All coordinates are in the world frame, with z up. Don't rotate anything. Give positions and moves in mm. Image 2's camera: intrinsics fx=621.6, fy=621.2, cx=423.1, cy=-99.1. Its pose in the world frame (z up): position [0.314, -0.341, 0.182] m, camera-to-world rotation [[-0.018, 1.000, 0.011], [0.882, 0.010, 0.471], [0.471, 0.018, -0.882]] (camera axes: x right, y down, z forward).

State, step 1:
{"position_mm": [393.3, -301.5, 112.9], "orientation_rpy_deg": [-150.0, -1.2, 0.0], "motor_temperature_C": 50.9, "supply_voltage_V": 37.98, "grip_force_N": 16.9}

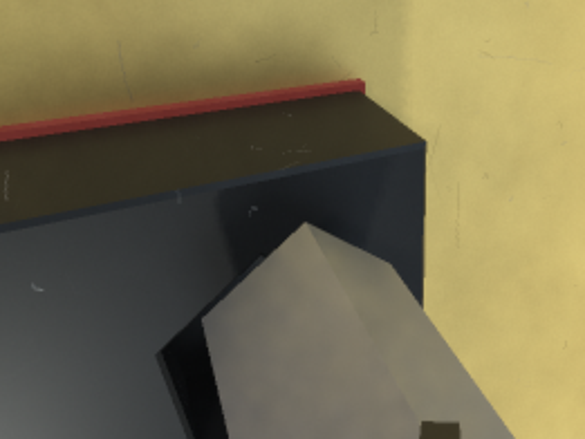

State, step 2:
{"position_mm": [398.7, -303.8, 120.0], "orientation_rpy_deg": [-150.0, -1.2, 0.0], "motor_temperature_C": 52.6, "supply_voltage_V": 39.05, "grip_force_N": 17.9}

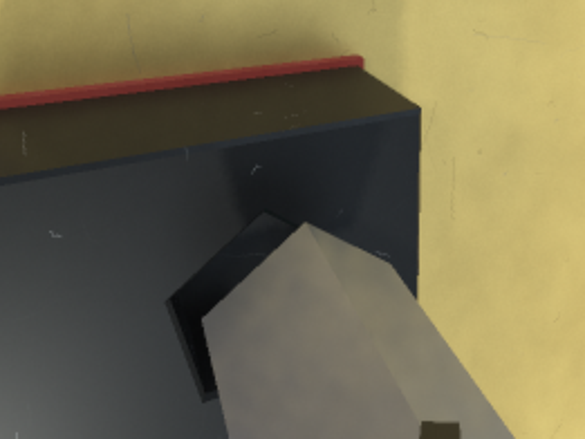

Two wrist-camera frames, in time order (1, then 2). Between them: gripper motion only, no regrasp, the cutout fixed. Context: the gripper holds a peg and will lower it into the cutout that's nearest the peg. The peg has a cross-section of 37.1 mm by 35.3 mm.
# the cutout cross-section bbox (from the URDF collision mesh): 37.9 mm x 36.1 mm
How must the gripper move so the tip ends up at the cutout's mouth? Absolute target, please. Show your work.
Now at [398.7, -303.8, 120.0]
Move by [7.8, -2.6, -18.0]
x: 398.7 + 7.8 = 406.5
y: -303.8 - 2.6 = -306.4
z: 120.0 - 18.0 = 102.0
Answer: [406.5, -306.4, 102.0]
